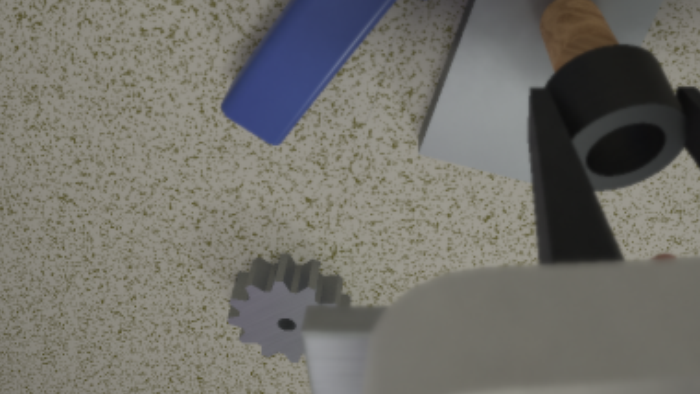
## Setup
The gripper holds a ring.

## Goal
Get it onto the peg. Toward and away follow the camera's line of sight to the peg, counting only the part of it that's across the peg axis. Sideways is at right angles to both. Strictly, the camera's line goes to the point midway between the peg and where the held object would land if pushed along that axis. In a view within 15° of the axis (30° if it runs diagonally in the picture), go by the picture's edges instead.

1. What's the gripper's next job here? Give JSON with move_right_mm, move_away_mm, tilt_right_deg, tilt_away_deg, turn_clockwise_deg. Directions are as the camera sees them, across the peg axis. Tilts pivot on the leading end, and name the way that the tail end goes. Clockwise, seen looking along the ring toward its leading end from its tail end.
{"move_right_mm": -0.1, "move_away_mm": -0.1, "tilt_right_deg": 1, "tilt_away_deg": -20, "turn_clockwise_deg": 0}
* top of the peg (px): (591, 67)
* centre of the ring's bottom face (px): (601, 90)
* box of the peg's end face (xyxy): [555, 34, 626, 99]
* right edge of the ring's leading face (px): (660, 65)
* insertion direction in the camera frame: [-0.02, -0.51, 0.86]
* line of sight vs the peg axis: 30 degrees
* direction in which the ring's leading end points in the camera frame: [-0.16, -0.75, 0.65]
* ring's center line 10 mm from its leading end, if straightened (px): (610, 110)
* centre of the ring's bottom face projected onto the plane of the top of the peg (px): (591, 67)
